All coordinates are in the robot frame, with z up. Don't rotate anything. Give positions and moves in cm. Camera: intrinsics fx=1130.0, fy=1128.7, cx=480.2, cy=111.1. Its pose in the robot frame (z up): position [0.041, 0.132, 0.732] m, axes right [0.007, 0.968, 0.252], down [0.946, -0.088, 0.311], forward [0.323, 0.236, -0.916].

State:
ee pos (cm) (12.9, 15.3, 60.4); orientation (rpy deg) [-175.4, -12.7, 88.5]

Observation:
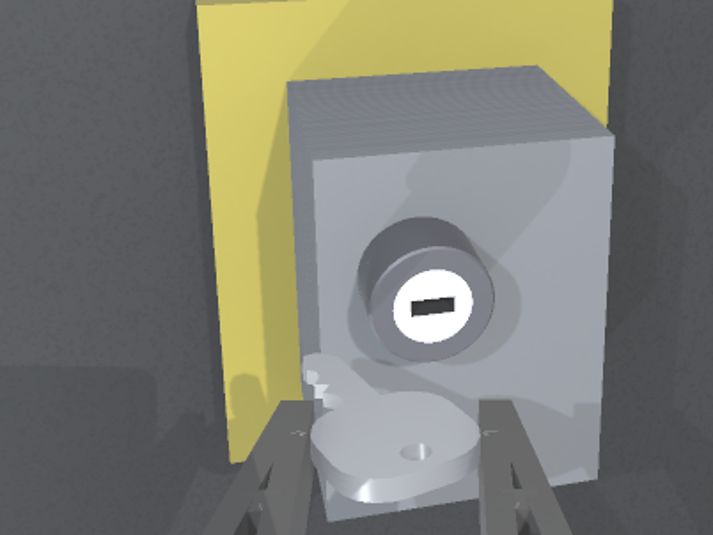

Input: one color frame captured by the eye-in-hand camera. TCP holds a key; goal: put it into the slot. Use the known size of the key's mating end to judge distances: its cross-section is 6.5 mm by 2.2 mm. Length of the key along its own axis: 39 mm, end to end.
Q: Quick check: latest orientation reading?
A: [-175.4, -12.7, 88.5]
